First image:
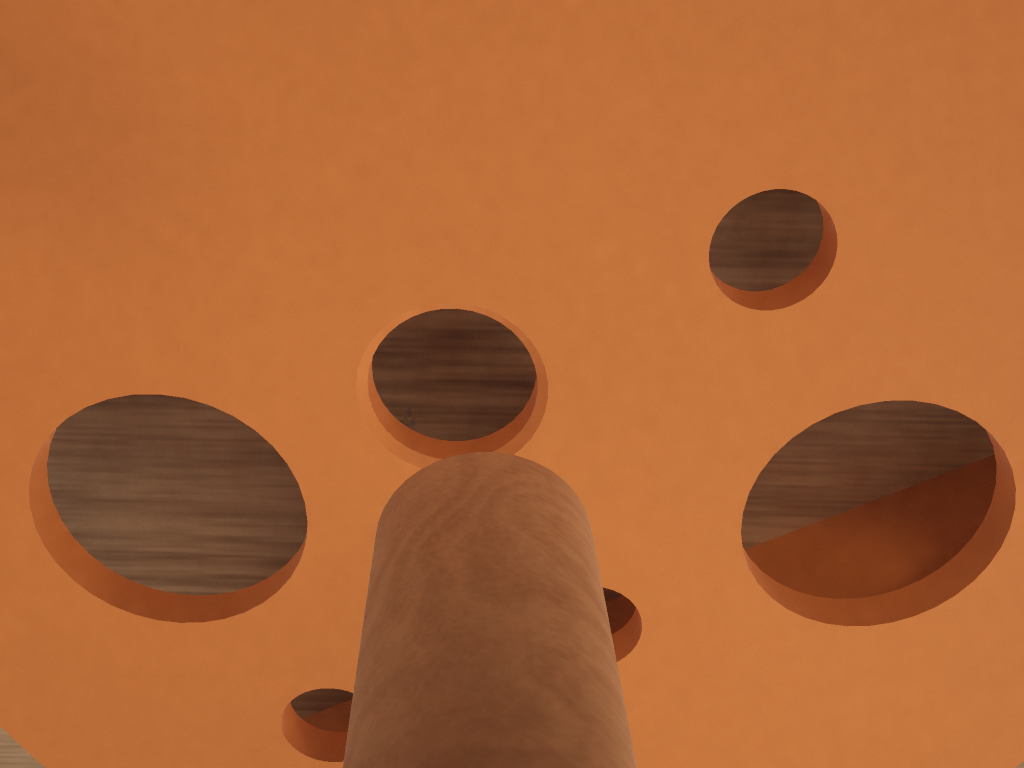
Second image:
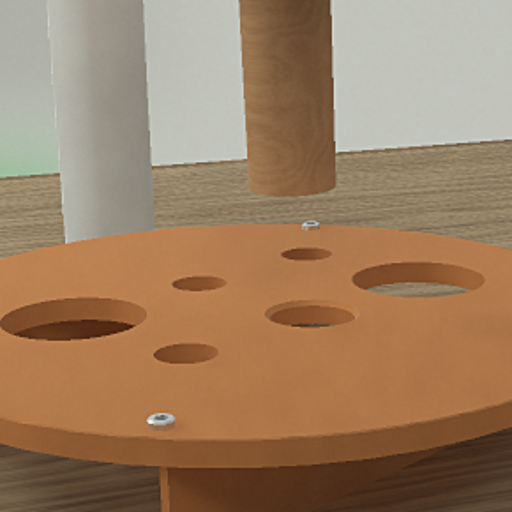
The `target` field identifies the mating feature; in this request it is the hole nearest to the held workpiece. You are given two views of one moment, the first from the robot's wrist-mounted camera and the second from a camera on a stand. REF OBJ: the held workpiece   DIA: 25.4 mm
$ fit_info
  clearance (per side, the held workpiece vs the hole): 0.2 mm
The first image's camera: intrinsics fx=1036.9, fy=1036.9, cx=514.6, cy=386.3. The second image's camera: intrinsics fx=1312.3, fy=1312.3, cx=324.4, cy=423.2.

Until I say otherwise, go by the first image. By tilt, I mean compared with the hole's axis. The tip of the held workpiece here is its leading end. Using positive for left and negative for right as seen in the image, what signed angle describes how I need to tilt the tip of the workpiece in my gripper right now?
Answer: -2°
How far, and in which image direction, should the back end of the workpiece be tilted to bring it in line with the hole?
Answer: 2° to the left
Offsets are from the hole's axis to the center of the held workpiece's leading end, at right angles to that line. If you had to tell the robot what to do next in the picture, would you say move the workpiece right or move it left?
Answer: I'd say move it left.
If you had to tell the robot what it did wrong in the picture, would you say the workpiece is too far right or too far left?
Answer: I'd say it's too far right.
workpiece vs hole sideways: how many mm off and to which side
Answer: 5.5 mm, right
